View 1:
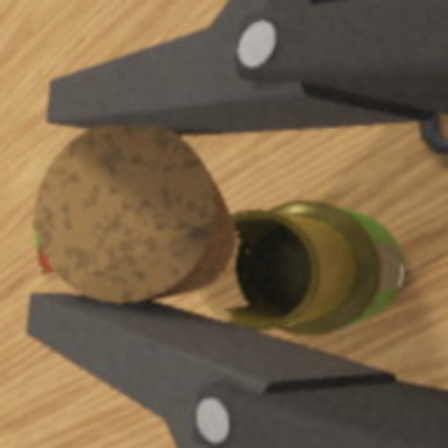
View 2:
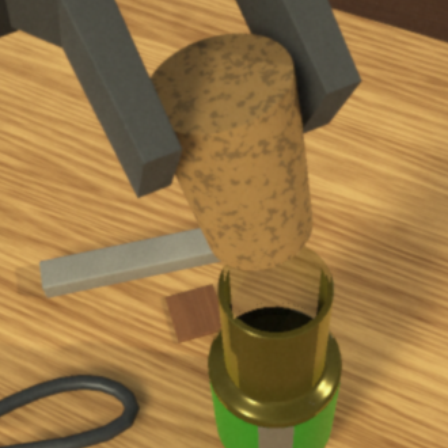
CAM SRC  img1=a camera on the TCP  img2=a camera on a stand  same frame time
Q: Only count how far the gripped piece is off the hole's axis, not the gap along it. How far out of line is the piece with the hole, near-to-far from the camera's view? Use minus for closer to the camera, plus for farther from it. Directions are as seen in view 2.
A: -7.7 mm
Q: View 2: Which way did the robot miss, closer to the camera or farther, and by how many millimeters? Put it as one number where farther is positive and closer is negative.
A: -7.7 mm
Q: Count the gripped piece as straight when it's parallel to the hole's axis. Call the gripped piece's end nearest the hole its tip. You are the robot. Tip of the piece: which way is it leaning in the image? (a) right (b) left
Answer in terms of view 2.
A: a
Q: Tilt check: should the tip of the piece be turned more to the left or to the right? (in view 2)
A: left
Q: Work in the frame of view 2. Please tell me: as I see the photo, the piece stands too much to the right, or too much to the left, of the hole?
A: Too much to the left
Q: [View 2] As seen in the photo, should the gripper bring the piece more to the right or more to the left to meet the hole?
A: It should bring it more to the right.
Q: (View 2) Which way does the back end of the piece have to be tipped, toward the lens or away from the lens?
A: Toward the lens
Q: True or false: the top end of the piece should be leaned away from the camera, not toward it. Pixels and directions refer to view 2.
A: False
